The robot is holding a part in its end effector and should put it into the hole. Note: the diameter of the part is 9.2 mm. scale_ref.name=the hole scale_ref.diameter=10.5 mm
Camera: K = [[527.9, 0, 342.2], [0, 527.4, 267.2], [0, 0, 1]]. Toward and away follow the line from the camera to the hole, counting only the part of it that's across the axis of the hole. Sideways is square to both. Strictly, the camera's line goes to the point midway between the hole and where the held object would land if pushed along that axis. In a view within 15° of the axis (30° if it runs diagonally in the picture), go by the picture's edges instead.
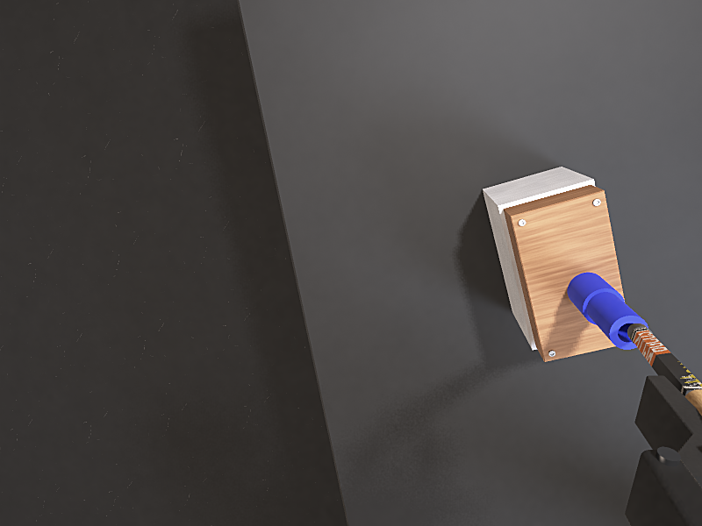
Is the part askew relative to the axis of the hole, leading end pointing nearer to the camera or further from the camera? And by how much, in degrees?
21° further
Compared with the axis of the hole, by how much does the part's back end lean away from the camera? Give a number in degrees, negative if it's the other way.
-21
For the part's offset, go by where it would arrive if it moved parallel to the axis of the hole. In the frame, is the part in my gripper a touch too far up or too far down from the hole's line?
up
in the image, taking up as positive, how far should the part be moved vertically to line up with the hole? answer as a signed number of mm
-3.1 mm
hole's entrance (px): (629,332)
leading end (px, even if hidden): (637,332)
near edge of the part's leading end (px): (632,326)
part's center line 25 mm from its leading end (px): (646,341)
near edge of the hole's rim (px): (621,325)
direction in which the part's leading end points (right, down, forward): [0.38, -0.05, 0.93]
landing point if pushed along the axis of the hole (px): (630,325)
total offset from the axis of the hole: 4.0 mm
